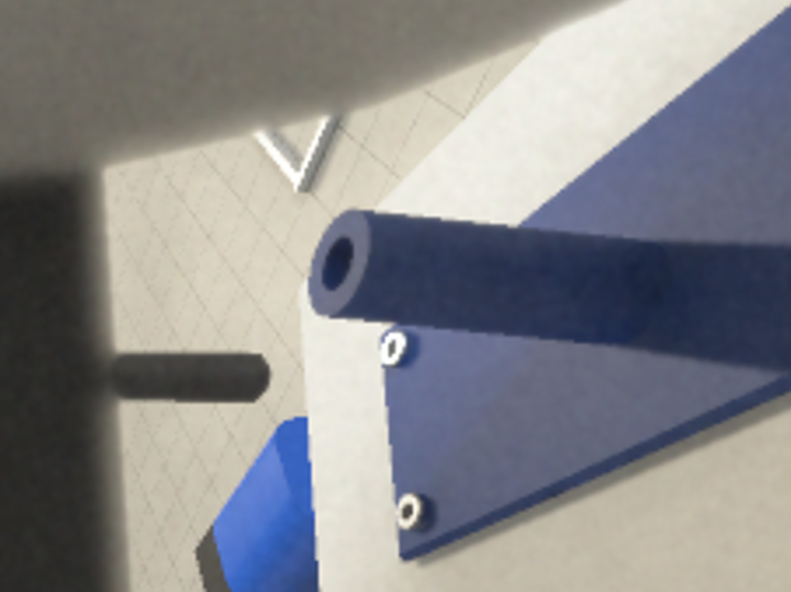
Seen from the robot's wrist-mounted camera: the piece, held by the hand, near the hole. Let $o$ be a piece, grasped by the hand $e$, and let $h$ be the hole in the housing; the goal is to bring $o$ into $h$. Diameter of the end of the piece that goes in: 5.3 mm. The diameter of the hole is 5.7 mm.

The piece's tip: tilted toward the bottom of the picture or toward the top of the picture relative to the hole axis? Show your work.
Tip at (263, 378)
10 mm back along its center line: (170, 377)
If it were straight, that would be at (172, 369)
The difference has a component of 8.1 px toward the bottom of the picture
At about 9.66 px/mm, that's 8.1 / 9.66 = 0.8 mm
Its back end leans asin(0.8 / 10) = 5° that way, so its tip points toward the top of the picture
Answer: up
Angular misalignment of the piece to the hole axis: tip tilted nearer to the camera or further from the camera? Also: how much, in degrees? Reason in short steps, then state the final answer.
If it were straight, the piece would be seen about 64° from end-on
It's seen about 66° from end-on
Its back end leans 66 - 64 = 2° further from the camera, so its tip points nearer to the camera
Answer: nearer, 2°
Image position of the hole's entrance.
(337, 263)
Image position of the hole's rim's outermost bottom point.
(330, 291)
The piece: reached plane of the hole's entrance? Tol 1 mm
no
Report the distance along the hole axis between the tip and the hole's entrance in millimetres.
6.6 mm
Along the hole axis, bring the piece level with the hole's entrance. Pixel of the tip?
(322, 384)
